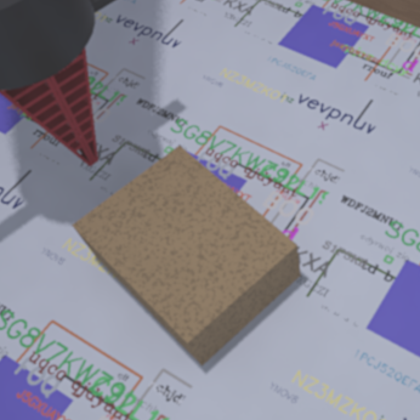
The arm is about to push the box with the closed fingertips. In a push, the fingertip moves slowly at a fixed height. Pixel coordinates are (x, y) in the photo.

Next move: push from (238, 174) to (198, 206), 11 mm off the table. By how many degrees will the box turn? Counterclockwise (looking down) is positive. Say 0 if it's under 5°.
12
